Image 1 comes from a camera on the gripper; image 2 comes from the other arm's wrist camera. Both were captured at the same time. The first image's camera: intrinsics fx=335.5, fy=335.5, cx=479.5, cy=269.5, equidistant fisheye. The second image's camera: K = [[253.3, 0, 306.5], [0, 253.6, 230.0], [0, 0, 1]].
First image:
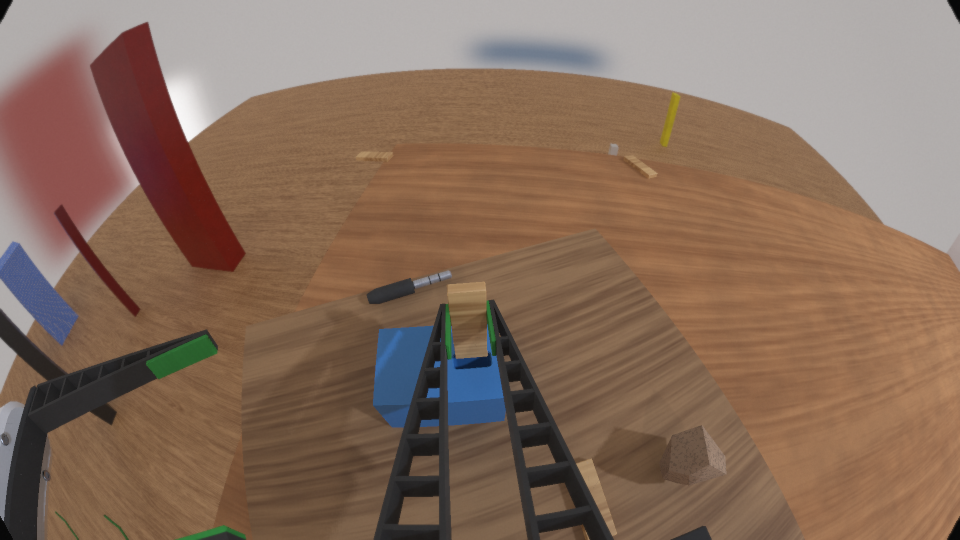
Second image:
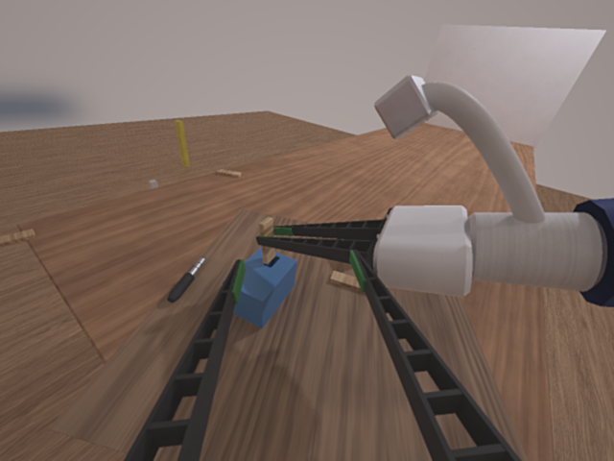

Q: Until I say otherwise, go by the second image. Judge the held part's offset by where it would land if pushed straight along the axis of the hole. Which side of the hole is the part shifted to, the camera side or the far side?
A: The far side, 1.7 mm.
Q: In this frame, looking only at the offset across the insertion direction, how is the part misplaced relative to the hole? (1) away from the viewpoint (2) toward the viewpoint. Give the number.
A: 1
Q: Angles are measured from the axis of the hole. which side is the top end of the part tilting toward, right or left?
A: left
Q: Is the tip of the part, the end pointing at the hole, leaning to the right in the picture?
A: Yes
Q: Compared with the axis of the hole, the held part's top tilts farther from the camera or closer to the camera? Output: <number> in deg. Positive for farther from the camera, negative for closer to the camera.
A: 4
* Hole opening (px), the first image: [472, 360]
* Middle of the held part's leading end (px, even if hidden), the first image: [471, 353]
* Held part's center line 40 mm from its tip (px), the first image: [467, 299]
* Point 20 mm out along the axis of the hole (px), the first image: [470, 340]
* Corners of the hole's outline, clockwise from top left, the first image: [453, 354], [489, 351], [491, 365], [453, 368]
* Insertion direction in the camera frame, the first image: [0.02, 0.68, 0.73]
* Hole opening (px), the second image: [272, 261]
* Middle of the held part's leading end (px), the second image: [269, 259]
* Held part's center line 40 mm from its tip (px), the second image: [266, 227]
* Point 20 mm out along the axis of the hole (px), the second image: [272, 246]
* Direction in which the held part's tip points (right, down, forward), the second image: [-0.01, 0.86, 0.51]
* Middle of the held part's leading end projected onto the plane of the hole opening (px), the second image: [269, 260]
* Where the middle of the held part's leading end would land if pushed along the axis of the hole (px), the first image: [471, 354]
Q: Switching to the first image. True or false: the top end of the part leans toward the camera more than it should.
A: False
